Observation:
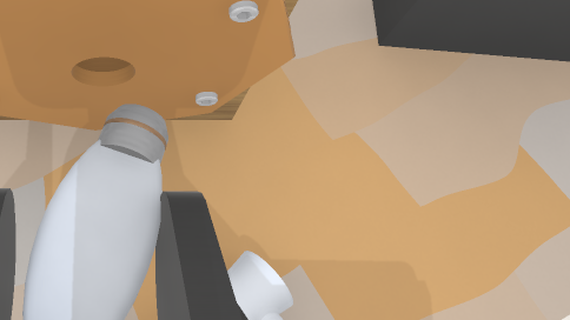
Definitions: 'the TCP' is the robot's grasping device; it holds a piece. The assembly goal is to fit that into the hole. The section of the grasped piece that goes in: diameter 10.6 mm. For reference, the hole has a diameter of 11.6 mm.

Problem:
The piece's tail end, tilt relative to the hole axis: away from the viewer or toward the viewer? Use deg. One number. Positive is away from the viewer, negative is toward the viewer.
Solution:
-6
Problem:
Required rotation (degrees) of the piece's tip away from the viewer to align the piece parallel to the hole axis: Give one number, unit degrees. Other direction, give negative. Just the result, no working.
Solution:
-6
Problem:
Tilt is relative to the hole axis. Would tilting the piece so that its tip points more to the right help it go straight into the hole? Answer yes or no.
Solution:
no
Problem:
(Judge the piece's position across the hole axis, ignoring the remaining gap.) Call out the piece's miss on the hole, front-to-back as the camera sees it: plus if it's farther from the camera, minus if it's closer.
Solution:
-5.7 mm
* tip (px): (141, 118)
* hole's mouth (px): (103, 72)
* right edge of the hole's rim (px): (135, 71)
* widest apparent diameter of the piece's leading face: 51 px
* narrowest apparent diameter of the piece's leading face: 23 px
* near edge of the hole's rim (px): (102, 57)
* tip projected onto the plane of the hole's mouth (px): (138, 56)
